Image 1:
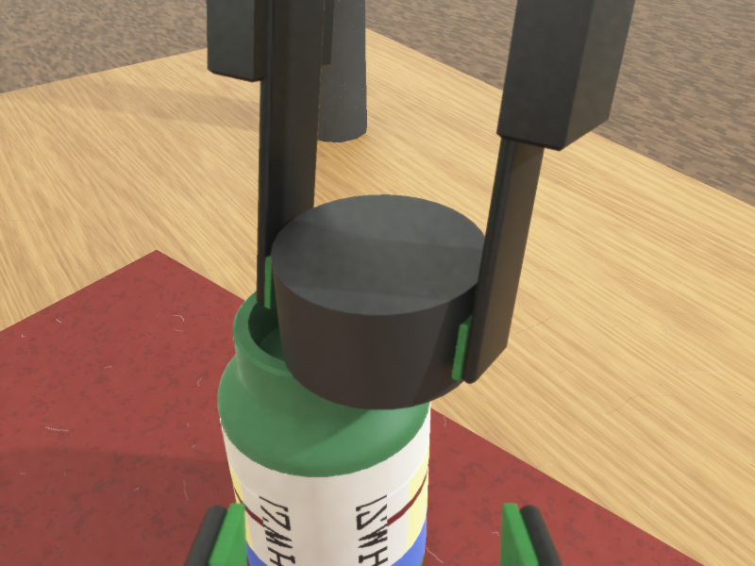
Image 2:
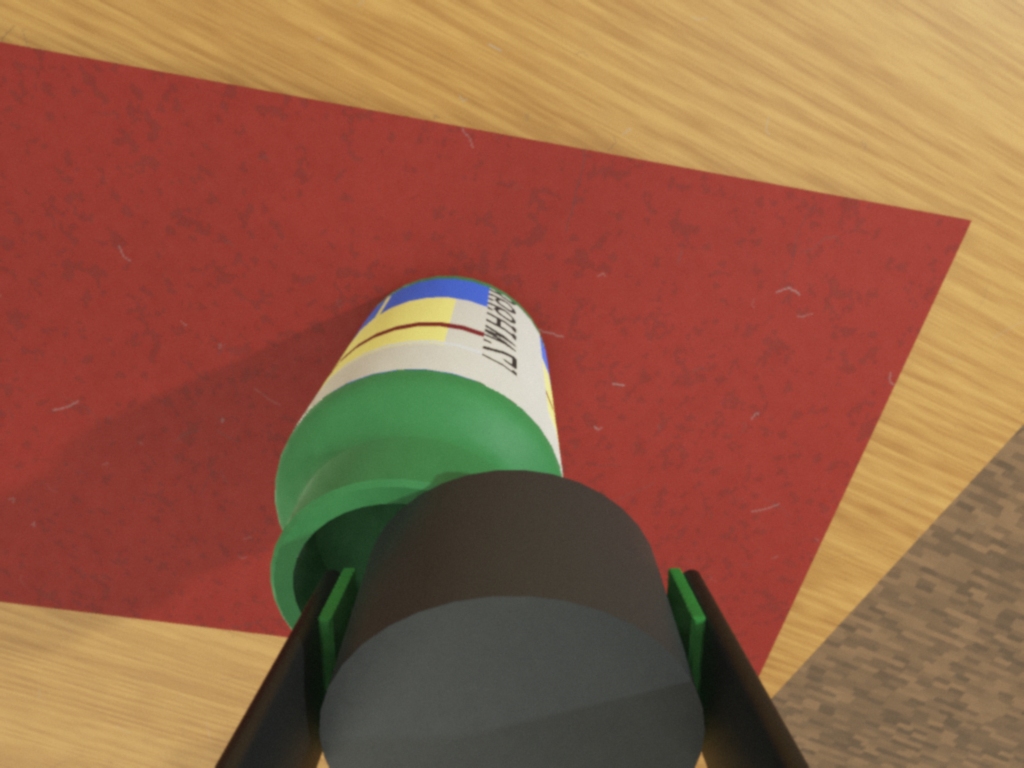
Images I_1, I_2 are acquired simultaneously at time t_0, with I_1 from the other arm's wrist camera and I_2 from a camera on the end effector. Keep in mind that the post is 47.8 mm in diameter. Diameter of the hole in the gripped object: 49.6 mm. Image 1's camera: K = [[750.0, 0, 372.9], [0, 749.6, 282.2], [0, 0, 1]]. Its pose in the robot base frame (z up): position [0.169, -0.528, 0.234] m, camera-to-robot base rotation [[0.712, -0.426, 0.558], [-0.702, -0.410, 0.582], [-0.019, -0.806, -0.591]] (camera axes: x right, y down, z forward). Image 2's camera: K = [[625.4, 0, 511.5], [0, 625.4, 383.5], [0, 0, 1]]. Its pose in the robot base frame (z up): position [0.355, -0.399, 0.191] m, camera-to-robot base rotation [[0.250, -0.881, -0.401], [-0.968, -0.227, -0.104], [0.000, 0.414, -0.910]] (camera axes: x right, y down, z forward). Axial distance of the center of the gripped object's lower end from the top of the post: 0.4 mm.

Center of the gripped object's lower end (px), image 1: (381, 339)
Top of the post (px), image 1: (318, 317)
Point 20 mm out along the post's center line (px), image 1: (314, 257)
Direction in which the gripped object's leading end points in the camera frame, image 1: [0.02, 0.81, 0.59]
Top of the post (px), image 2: (401, 593)
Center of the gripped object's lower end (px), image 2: (512, 594)
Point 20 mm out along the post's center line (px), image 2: (380, 687)
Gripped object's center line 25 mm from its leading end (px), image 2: (511, 717)
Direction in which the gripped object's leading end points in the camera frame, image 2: [0.00, -0.41, 0.91]
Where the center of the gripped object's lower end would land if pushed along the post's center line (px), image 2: (512, 592)
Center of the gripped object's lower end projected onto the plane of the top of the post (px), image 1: (381, 340)
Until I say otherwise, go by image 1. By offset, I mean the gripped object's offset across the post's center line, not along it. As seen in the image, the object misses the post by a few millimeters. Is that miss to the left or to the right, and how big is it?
To the right, 16.6 mm
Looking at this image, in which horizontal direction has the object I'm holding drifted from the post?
To the right.
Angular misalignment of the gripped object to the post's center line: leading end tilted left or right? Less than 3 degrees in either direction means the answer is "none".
none
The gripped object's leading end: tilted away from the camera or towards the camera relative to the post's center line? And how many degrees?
0 degrees
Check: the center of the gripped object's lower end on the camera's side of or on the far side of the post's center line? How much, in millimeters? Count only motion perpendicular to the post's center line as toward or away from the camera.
Camera's side, 11.1 mm
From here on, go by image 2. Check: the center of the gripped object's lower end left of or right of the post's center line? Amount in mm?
Right, 19.8 mm
